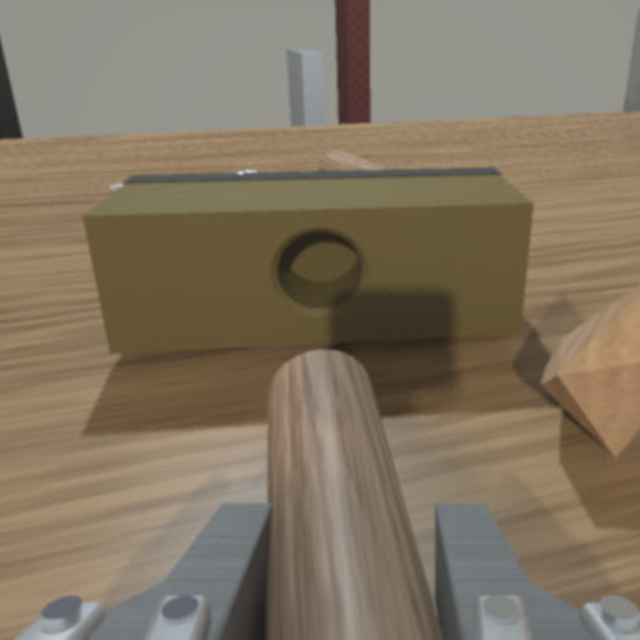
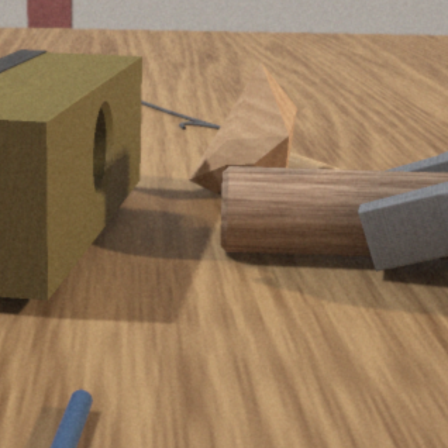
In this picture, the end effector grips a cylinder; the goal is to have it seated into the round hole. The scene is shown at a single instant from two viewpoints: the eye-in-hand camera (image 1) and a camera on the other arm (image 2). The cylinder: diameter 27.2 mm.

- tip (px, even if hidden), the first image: (319, 389)
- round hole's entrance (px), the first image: (320, 273)
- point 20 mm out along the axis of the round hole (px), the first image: (319, 302)
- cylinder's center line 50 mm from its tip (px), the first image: (342, 553)
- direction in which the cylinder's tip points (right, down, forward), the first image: [-0.18, -0.34, 0.92]
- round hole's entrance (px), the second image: (103, 150)
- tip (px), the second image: (221, 208)
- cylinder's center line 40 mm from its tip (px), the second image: (348, 213)
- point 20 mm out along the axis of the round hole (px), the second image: (165, 154)
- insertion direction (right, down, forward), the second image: [-0.99, -0.06, 0.16]
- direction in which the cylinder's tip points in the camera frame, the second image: [-1.00, -0.03, 0.07]
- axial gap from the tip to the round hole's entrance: 38 mm
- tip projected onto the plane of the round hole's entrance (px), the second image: (103, 201)
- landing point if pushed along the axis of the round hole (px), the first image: (321, 319)
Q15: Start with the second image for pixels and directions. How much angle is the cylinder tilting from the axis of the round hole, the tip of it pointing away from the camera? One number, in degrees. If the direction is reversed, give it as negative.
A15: -5
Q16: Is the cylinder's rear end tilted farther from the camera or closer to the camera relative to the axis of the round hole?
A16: farther
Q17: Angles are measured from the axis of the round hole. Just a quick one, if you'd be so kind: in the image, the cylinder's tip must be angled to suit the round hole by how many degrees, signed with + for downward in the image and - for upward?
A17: -2°
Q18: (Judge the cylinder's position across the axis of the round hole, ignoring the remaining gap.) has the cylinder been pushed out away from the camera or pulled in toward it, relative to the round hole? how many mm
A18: pushed out away from the camera, 4 mm
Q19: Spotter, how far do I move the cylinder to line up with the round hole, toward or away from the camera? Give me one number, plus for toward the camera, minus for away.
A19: +4 mm
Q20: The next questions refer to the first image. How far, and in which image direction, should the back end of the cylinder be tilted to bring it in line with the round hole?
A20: 5° to the left
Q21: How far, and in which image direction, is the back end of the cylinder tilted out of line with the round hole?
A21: 5° to the right
